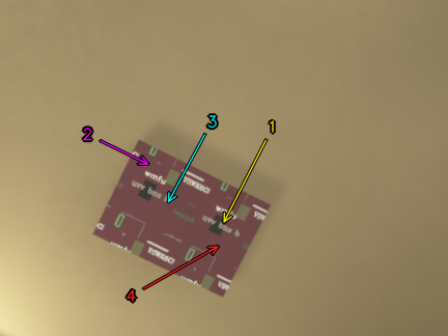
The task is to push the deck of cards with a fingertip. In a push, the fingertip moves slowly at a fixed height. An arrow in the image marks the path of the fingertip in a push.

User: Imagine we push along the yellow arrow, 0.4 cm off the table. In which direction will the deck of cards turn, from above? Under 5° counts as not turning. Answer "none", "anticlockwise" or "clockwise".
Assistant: clockwise
